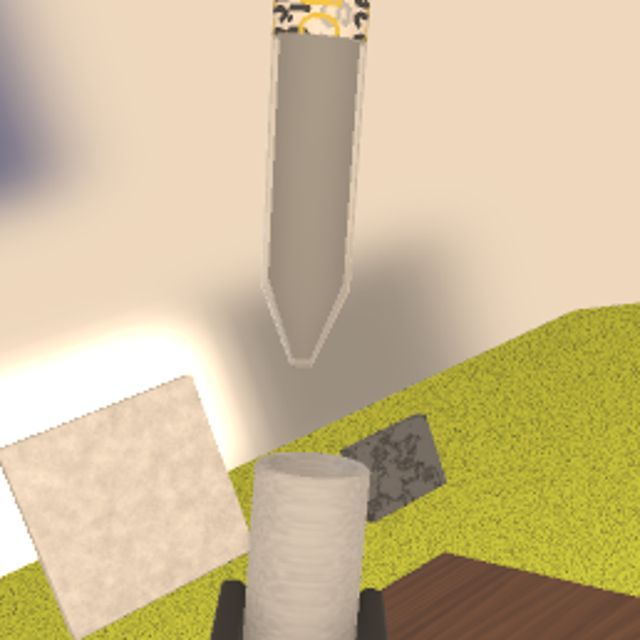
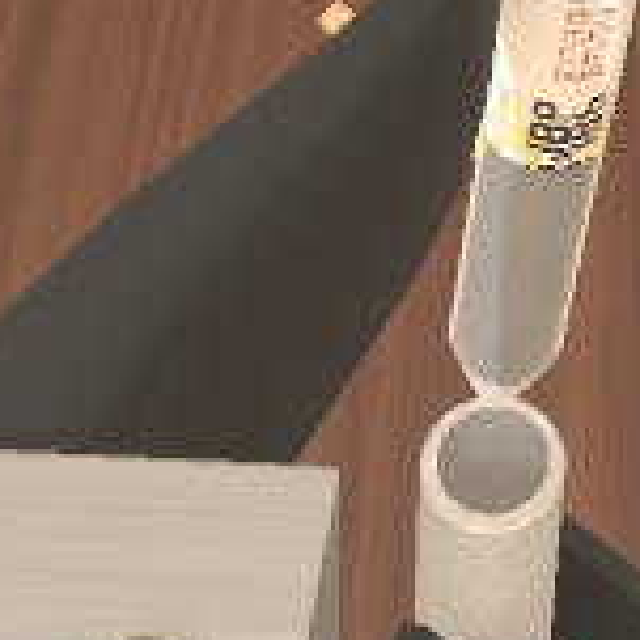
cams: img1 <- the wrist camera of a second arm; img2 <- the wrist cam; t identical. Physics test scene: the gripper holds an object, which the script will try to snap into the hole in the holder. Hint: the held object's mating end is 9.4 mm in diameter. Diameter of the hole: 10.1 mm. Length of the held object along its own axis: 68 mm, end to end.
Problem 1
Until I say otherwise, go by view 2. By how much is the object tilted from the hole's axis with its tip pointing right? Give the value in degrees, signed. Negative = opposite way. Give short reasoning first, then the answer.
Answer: Tip at (494, 395)
30 mm back along its center line: (541, 148)
If it were straight, that would be at (510, 125)
The difference has a component of 32.0 px right
At about 12.98 px/mm, that's 32.0 / 12.98 = 2.5 mm
Its rear end leans asin(2.5 / 30) = 5° that way, so its tip points left
=> -5
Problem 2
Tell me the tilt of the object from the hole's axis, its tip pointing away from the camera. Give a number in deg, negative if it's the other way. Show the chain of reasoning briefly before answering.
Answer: If it were straight, the object would be seen about 37° from end-on
It's seen about 34° from end-on
Its rear end leans 37 - 34 = 3° toward the camera, so its tip points away from the camera
=> 3
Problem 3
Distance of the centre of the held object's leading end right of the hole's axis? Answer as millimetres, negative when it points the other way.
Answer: -0.3
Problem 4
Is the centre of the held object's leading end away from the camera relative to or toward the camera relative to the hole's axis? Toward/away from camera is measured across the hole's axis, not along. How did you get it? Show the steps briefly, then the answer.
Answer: View 2: tip at (494, 395), hole at (493, 459)
View 1: tip at (300, 364), hole at (313, 464)
Let g be the gap along the axis, d the offset away from view 2's camera, and s the offset to the right in view 2
s ≈ -0.3 mm
In view 2 it looks 4.6 mm out along the axis: 0.58 g + 0.81 d = 4.6
In view 1 it looks 10.7 mm out along the axis: 0.97 g + 0.12 d - 0.2 s = 10.7
Solving: g = 11.3 mm, d = -2.4 mm
=> Toward
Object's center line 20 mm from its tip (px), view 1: (311, 176)
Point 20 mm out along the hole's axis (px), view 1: (327, 285)
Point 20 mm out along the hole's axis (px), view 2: (503, 296)
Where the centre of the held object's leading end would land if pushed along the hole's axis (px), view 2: (488, 485)
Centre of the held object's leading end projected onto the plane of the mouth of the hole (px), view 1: (293, 465)
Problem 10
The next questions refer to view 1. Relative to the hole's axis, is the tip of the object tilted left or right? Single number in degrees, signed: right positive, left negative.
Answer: 1
